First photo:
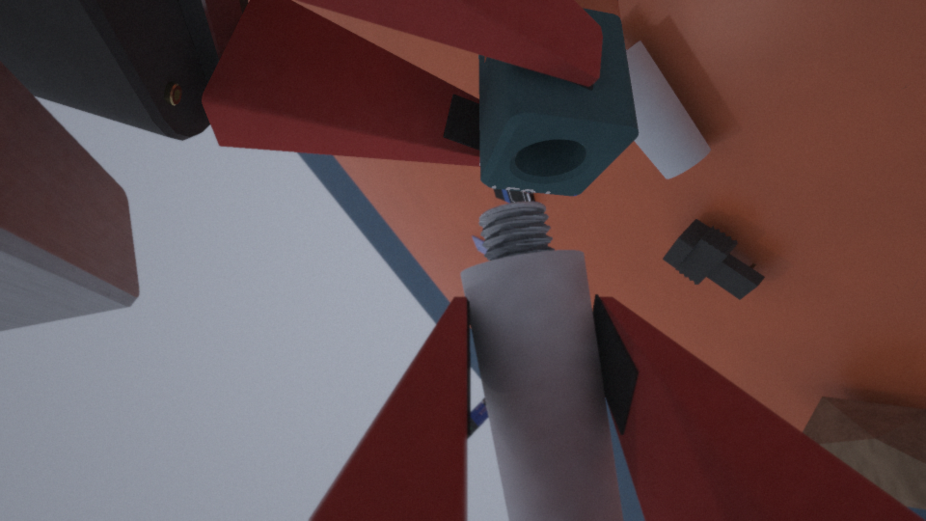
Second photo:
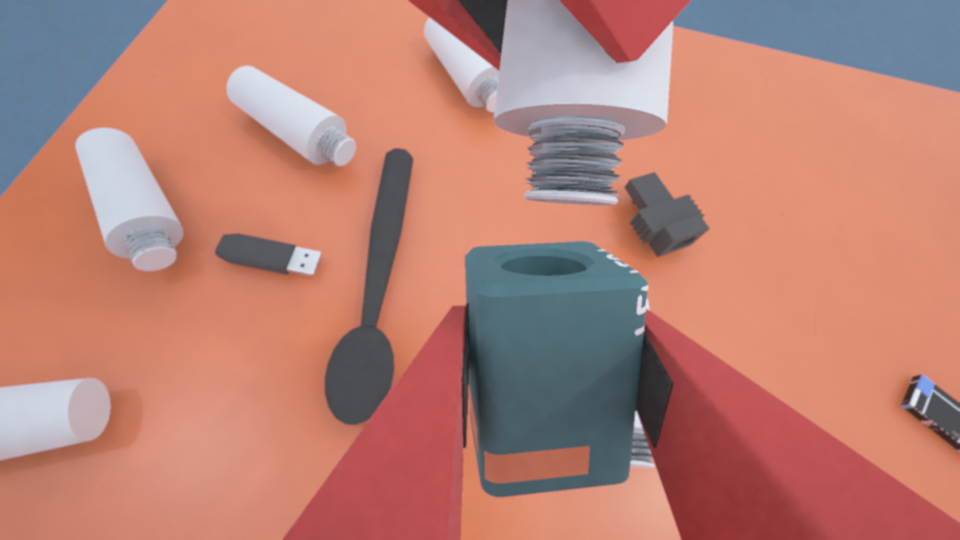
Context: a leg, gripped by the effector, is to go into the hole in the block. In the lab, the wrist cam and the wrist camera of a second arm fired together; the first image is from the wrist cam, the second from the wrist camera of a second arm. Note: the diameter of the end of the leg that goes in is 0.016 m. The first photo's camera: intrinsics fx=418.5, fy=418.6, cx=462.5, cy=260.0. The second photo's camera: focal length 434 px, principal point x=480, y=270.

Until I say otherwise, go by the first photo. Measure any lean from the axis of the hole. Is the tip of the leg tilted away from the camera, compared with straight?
No
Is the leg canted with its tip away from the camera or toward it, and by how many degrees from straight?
Tip toward the camera, 10°
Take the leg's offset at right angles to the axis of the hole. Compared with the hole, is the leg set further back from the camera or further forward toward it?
Further forward
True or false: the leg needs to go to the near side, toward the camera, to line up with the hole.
False
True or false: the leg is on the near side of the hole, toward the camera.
True
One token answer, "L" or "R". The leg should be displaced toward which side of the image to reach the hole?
R
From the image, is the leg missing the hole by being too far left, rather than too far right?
Yes
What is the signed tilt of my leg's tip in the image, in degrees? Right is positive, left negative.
-7°
